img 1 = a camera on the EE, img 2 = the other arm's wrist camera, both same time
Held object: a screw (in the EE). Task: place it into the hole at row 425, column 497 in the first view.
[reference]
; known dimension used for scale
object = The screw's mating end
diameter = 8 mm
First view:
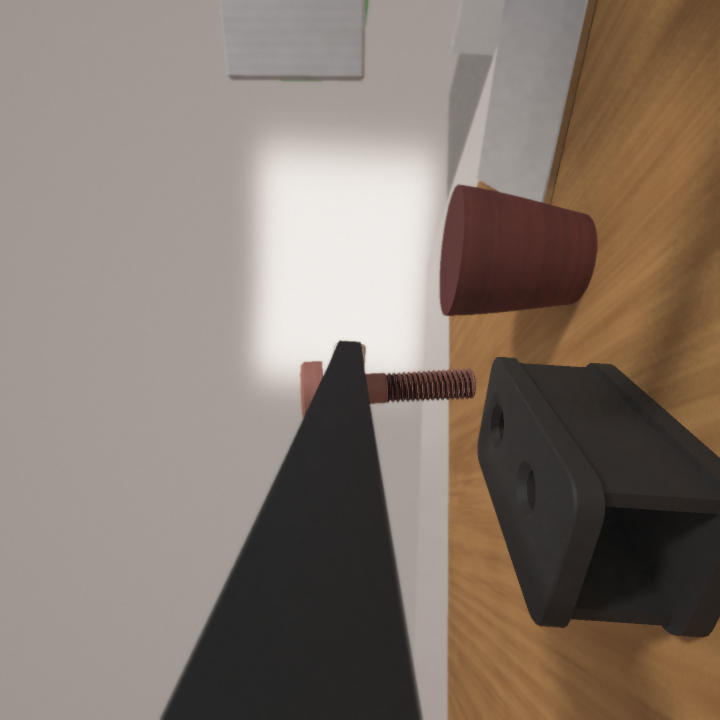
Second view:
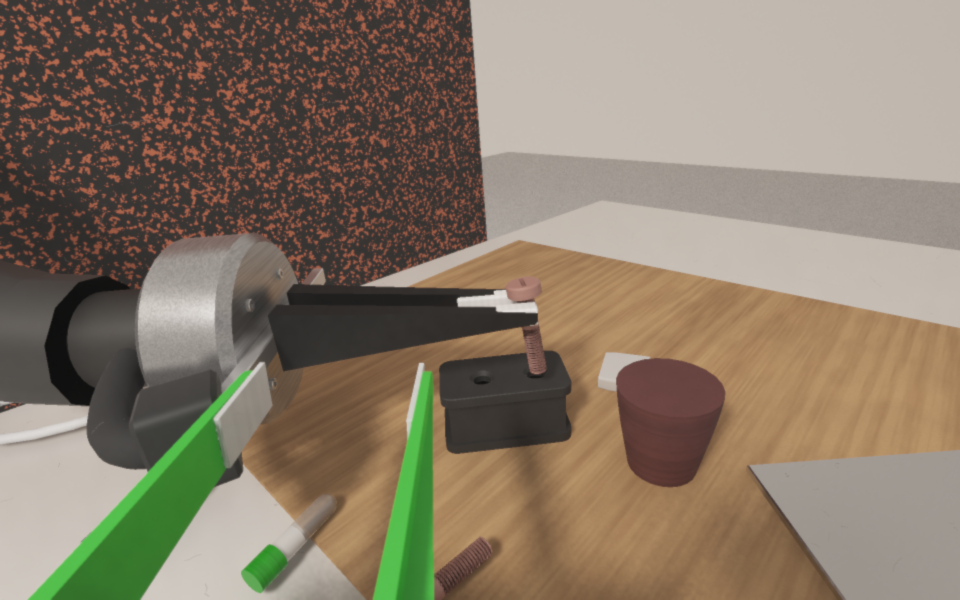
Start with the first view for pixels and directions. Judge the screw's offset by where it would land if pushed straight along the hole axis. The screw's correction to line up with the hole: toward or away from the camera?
Away

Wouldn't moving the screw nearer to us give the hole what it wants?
No

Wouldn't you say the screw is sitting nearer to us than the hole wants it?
Yes

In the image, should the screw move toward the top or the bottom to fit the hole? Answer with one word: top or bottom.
bottom

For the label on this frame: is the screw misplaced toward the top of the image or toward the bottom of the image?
Top

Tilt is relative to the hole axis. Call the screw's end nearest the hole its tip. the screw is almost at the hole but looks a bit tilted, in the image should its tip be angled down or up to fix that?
its tip should be angled down.

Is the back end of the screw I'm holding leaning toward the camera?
Yes.

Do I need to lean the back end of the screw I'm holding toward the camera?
No.
